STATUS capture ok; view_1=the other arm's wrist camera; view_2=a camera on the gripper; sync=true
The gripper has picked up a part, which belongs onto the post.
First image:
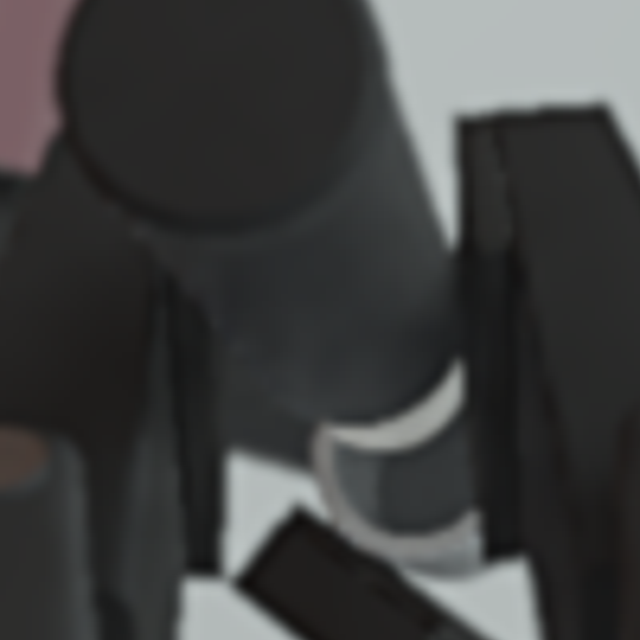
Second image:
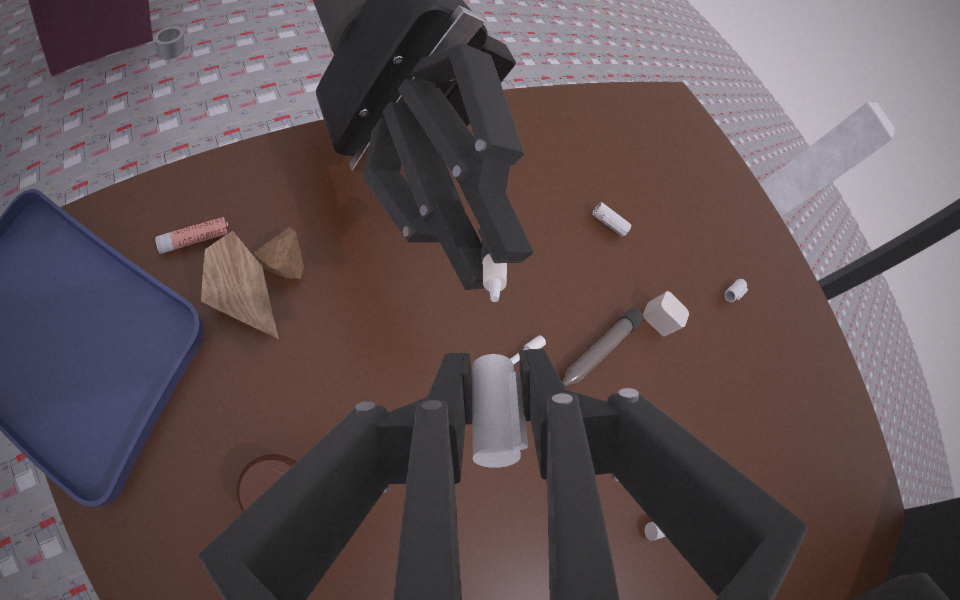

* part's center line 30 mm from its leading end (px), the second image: [496, 453]
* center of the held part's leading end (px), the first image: [413, 458]
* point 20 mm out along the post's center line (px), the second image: [494, 341]
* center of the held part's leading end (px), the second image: [492, 366]
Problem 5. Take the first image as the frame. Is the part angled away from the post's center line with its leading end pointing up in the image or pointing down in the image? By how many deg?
down, 3°
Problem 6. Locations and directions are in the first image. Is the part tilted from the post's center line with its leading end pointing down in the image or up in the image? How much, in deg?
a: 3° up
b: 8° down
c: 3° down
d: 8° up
c
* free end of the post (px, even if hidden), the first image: [397, 392]
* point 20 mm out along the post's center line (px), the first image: [428, 447]
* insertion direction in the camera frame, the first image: [-0.12, -0.36, -0.93]
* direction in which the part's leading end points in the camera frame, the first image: [-0.12, -0.31, -0.94]
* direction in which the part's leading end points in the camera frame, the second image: [-0.02, -0.70, 0.71]
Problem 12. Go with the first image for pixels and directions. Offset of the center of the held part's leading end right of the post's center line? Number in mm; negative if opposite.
-1.7
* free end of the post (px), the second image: [494, 299]
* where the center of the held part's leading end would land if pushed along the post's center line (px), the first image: [366, 382]
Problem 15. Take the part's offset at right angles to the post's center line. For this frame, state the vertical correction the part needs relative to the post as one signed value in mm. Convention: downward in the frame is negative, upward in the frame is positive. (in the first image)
-0.6 mm
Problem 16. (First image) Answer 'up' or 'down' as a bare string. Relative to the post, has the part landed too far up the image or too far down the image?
up
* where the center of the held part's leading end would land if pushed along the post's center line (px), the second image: [493, 302]
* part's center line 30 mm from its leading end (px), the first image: [449, 494]
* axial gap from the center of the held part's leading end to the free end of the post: 29.0 mm
